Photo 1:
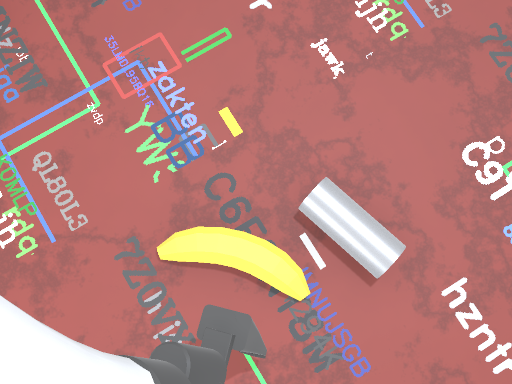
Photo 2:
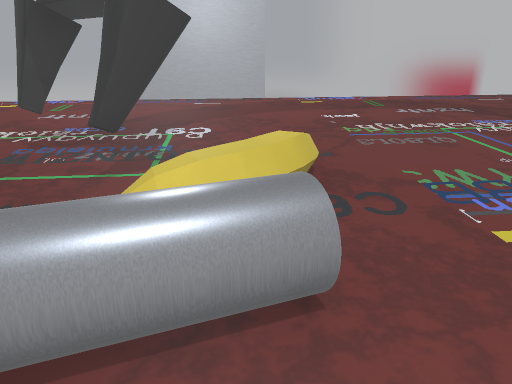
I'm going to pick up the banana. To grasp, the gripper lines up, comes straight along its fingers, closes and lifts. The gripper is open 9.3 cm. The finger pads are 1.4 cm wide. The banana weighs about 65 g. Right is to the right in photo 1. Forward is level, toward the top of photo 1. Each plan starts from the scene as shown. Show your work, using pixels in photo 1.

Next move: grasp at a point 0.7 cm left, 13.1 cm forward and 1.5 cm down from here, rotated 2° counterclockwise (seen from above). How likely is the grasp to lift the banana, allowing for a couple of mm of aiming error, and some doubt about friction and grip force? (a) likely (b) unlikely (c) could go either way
Open fingertips: (222, 305) and (247, 200)
Their height above the table: 1.4 cm
Way in: clear.
The fingers overlap it by 1.8 cm from their tips.
Width at the pads: 3.1 cm
Once gripped, the pads press on it head-on.
Weight: about 65 g
Center of mass: (237, 255)
The pads can hold that.
Answer: a

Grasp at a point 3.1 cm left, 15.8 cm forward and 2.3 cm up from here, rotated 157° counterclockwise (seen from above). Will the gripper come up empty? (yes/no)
Open fingertips: (168, 258) and (240, 169)
Their height above the table: 5.2 cm
Way in: clear.
Between the pads: nothing. They close 2.7 cm short of it.
Answer: yes
